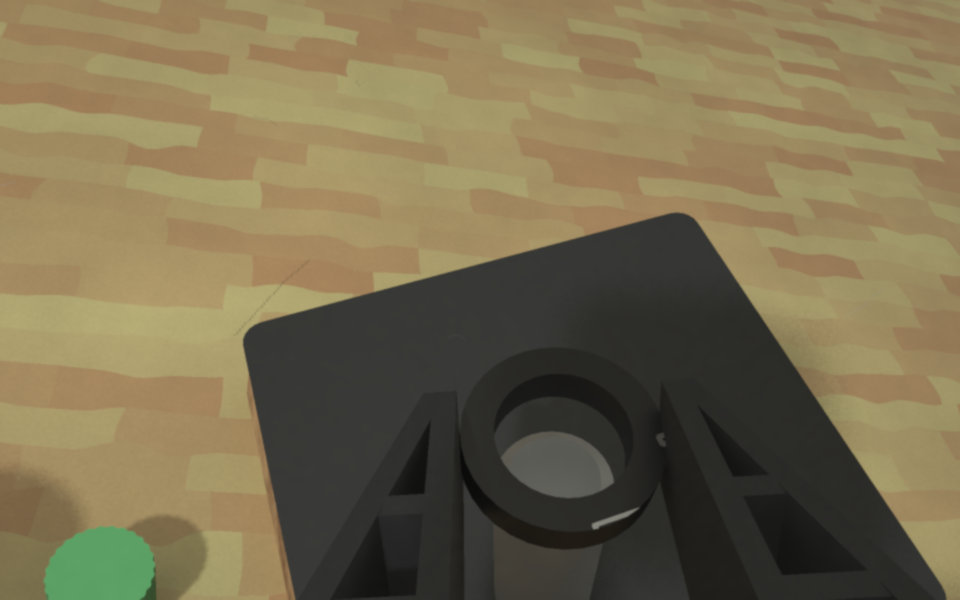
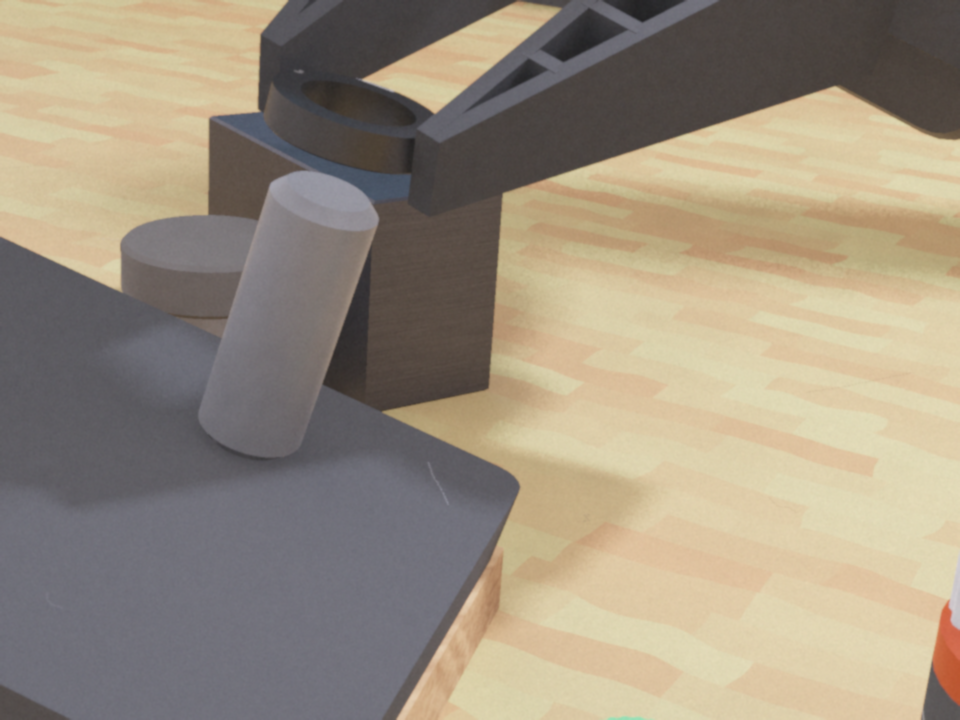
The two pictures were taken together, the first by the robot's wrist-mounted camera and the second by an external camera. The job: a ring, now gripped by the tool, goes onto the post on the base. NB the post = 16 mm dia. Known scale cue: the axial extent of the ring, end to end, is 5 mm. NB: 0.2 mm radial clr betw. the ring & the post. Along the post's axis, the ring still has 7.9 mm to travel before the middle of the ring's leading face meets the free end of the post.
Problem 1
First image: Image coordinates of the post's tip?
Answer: (554, 478)

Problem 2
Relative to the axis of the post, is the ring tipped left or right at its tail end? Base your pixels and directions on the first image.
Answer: right

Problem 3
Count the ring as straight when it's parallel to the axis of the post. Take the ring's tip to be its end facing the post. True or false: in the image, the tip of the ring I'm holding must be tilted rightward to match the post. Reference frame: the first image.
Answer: True

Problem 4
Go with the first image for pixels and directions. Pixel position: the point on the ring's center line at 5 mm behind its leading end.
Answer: (563, 434)

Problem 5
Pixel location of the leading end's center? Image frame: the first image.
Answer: (558, 454)

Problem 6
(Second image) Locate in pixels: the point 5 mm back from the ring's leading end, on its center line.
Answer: (358, 105)

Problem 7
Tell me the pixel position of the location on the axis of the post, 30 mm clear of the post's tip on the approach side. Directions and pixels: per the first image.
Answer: (569, 345)

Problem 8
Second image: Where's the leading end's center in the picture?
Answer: (348, 139)

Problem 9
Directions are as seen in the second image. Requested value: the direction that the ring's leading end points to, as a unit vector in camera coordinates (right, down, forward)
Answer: [-0.29, 0.88, 0.39]

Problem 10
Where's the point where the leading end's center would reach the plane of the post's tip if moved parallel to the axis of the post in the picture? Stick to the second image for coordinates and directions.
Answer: (331, 190)

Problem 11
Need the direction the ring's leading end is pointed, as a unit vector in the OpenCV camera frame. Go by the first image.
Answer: [-0.05, 0.61, 0.79]

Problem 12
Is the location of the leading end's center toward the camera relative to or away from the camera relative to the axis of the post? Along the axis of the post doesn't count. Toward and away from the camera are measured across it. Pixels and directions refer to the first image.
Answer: toward

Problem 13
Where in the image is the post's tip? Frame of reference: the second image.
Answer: (328, 191)

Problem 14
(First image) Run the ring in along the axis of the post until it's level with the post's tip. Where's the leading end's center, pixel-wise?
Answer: (554, 483)
